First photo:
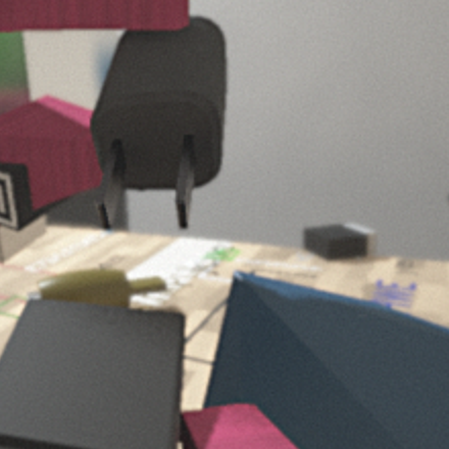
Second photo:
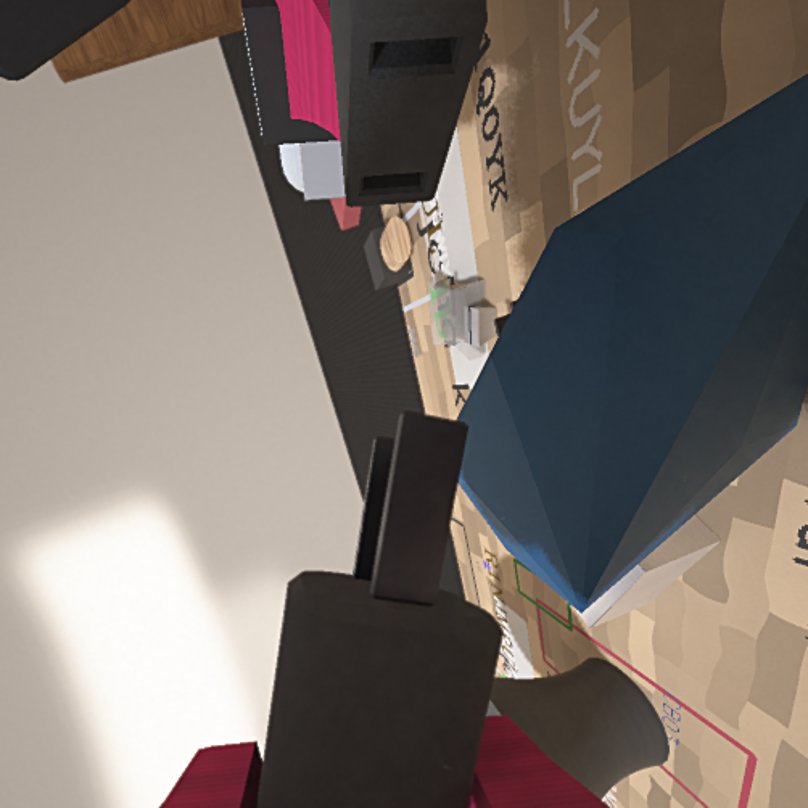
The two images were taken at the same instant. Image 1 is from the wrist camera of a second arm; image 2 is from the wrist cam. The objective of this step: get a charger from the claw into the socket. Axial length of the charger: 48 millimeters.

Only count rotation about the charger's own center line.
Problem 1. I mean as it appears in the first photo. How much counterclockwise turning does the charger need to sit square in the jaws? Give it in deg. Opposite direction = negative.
-5.4

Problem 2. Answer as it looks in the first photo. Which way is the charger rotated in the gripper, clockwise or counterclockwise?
counterclockwise

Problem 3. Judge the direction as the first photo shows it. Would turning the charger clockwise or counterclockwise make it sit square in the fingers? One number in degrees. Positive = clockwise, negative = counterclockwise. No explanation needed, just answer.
5.4
